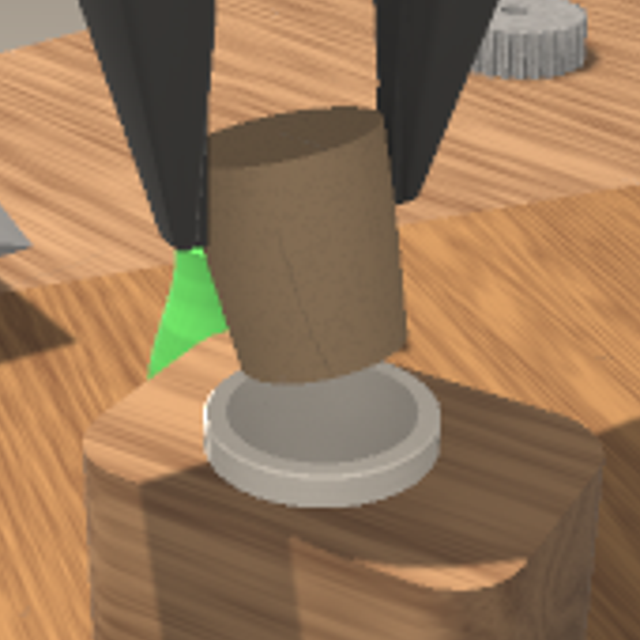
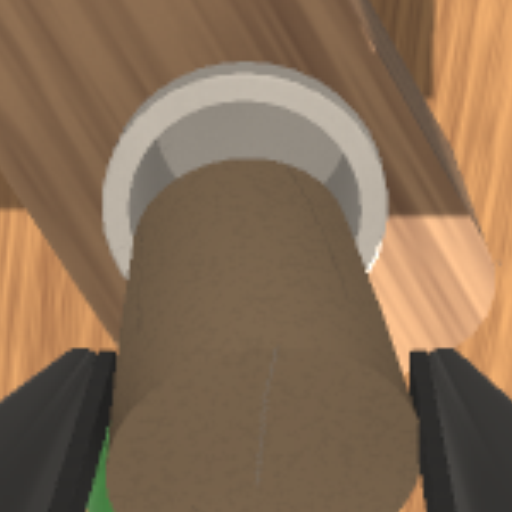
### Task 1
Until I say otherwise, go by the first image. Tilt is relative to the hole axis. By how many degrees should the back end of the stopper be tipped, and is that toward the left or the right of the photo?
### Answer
11.9°, toward the right.

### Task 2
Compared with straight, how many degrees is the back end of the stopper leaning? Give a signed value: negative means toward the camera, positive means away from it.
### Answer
+8.4°

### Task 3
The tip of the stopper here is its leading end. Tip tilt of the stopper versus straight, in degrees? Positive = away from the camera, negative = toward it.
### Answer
-8.4°
